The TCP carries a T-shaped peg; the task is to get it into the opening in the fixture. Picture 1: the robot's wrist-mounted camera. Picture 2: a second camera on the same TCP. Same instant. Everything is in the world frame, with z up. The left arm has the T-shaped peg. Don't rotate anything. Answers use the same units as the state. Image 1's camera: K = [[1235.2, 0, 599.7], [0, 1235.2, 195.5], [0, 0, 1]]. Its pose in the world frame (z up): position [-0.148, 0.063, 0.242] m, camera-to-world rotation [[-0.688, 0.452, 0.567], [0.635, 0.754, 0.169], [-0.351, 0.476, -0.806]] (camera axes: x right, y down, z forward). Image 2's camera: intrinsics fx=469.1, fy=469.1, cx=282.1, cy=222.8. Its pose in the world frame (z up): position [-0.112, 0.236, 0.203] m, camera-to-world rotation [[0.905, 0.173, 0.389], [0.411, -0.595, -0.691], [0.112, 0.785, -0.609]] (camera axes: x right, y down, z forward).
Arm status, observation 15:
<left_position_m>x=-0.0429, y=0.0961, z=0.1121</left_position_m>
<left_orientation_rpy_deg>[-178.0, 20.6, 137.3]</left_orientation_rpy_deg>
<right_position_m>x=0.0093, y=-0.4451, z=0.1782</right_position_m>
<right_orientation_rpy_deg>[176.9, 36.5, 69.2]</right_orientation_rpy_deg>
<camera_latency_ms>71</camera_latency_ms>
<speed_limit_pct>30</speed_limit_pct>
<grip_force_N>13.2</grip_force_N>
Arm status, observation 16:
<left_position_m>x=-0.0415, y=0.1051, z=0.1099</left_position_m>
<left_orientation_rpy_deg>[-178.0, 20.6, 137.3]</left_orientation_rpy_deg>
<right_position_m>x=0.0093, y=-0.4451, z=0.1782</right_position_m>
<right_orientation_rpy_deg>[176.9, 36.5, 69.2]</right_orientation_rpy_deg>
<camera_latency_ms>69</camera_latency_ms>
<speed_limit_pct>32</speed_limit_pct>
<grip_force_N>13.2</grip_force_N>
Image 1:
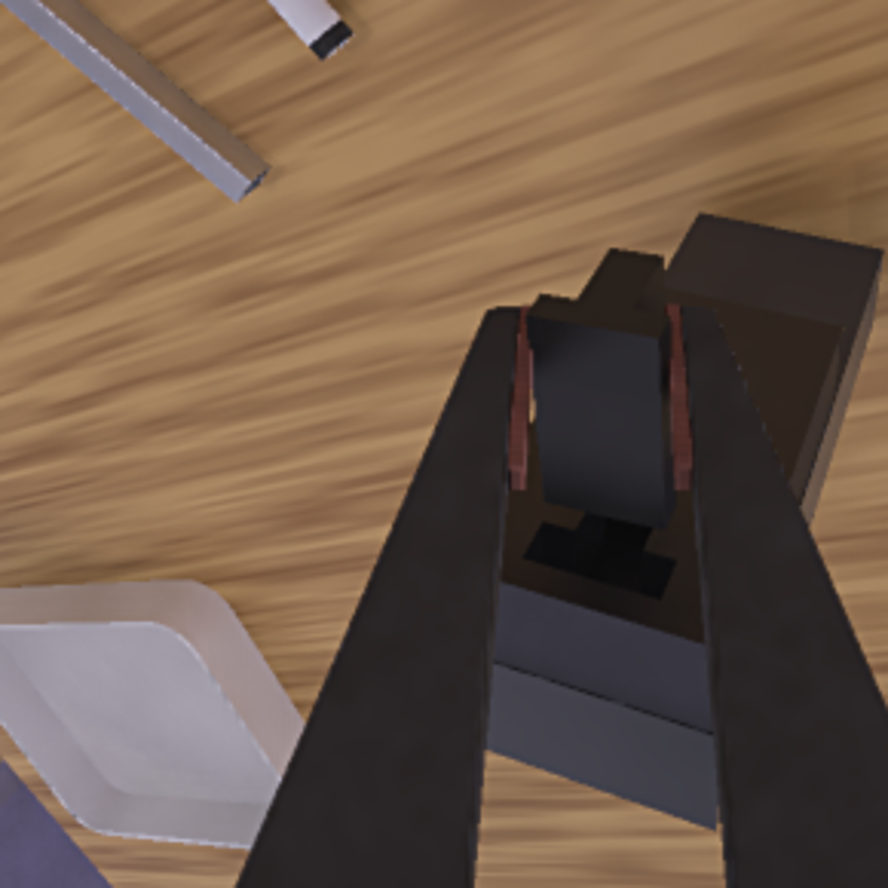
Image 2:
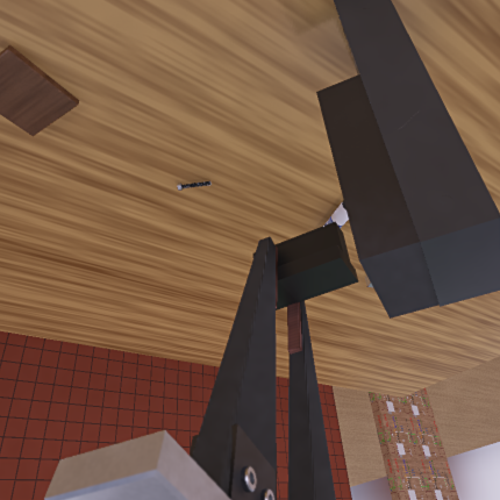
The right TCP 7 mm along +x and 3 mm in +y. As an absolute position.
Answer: x=0.0163, y=-0.4421, z=0.1782
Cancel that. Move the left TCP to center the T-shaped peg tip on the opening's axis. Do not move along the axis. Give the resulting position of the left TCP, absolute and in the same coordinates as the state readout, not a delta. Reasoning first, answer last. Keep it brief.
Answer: Now at x=-0.0415, y=0.1051, z=0.1099
Move by x=-0.0002, y=0.0002, z=0.0046
x: -0.0415 - 0.0002 = -0.0417
y: 0.1051 + 0.0002 = 0.1053
z: 0.1099 + 0.0046 = 0.1145
Answer: x=-0.0417, y=0.1053, z=0.1145
